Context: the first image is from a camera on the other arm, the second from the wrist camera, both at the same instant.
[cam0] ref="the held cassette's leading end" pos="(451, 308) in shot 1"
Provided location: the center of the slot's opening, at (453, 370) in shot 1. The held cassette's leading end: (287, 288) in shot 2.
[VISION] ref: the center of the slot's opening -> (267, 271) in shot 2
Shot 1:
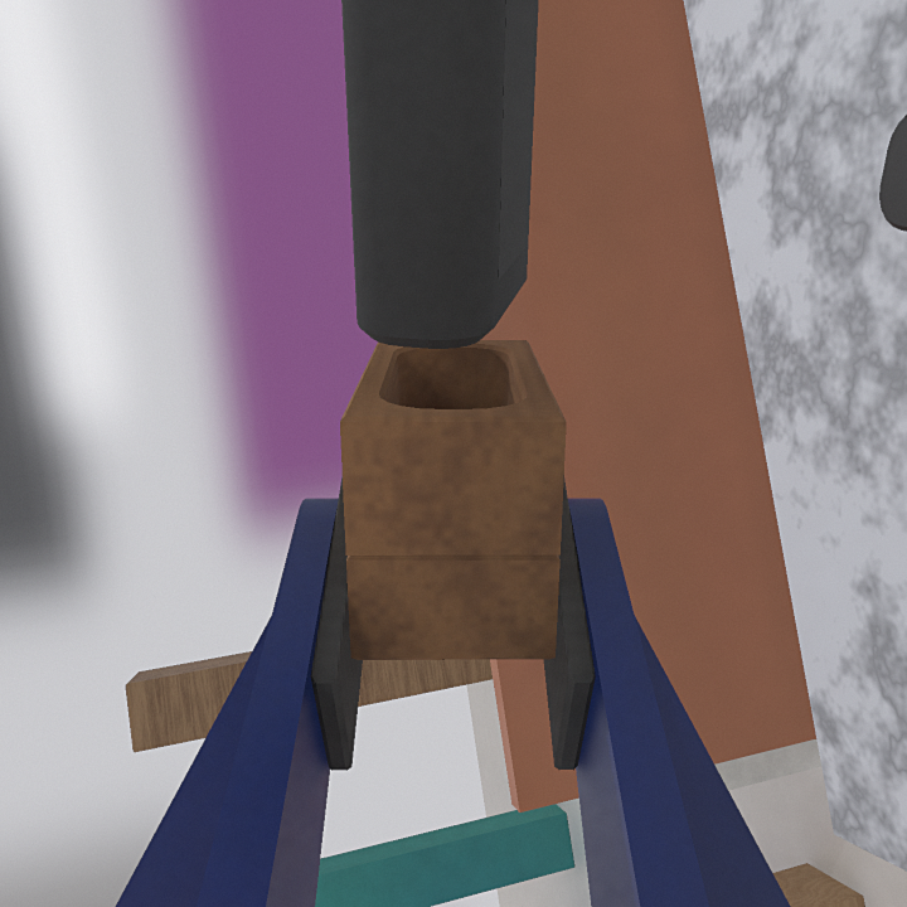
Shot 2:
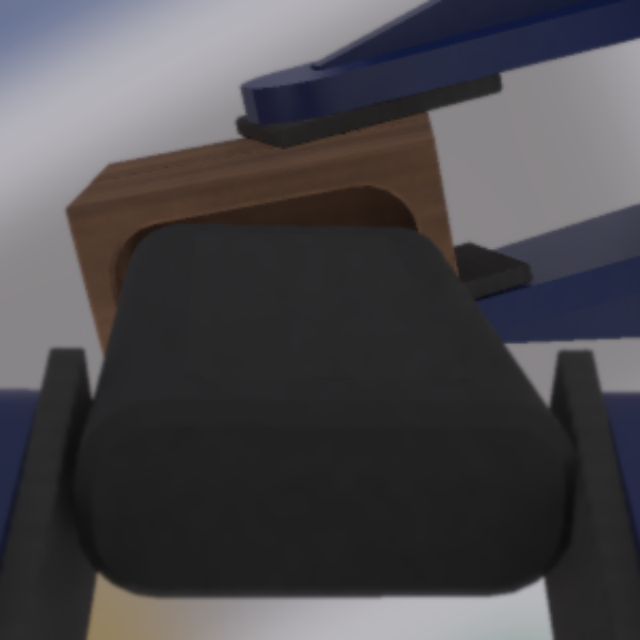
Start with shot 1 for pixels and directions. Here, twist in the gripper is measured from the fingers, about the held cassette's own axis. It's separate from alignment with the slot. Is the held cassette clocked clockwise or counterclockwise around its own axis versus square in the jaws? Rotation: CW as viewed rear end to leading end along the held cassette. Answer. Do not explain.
clockwise
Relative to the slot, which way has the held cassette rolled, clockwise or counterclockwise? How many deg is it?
clockwise, 13°
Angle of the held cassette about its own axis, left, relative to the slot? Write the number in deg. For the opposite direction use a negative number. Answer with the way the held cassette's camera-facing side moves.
13
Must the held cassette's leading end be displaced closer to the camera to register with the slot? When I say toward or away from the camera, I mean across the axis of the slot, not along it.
no
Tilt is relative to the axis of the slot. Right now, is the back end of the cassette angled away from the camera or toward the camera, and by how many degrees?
Toward the camera, 6 degrees
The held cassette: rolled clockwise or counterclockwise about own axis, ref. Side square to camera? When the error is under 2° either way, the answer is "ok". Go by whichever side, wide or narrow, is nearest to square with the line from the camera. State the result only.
clockwise
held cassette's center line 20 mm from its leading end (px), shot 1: (451, 88)
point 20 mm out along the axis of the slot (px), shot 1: (453, 169)
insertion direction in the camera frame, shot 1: [0.00, 0.95, 0.32]
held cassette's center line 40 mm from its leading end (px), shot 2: (318, 446)
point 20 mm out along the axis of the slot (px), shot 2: (250, 335)
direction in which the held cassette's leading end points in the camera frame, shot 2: [-0.07, -0.29, 0.96]
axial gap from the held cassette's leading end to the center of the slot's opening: 7 mm
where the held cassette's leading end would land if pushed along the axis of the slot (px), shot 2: (292, 269)
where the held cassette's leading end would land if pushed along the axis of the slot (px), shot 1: (451, 375)
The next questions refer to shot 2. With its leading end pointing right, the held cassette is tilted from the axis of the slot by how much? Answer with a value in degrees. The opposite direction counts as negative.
-6
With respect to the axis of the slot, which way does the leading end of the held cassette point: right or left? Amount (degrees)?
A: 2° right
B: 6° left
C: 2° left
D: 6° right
B
